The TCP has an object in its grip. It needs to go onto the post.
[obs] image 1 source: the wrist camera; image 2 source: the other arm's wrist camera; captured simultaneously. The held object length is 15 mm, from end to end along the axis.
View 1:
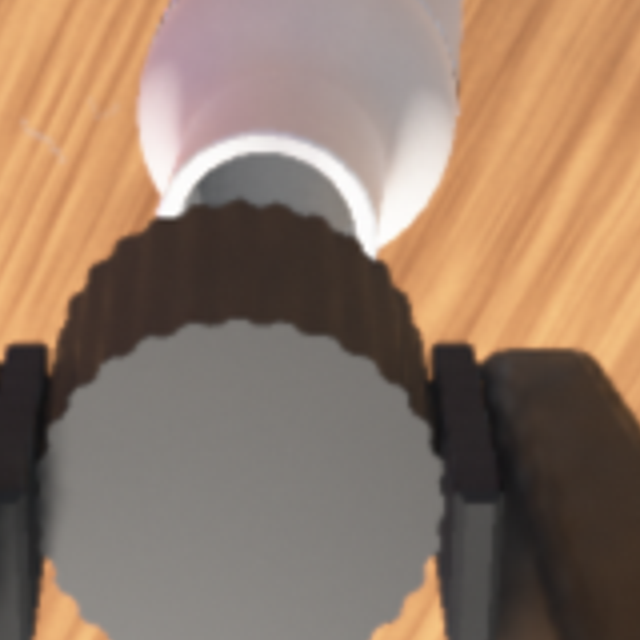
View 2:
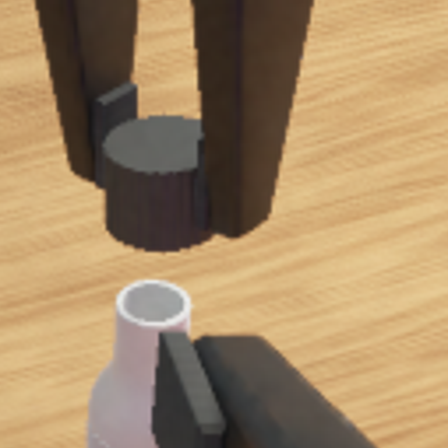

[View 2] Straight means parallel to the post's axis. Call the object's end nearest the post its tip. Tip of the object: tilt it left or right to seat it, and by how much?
Left by 3°
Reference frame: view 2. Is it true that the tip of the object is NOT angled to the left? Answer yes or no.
yes
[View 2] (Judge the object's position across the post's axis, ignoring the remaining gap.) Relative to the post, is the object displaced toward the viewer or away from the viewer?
Away from the viewer
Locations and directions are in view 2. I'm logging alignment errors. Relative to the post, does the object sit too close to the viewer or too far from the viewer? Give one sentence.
It sits too far from the viewer.
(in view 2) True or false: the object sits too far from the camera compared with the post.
True
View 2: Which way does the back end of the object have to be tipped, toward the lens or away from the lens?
Toward the lens
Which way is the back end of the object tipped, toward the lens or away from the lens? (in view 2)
Away from the lens
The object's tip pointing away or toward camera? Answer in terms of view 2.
toward
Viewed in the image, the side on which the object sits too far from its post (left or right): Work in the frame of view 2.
Right
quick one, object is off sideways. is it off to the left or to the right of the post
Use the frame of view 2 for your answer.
to the right
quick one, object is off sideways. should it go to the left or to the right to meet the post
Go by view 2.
to the left
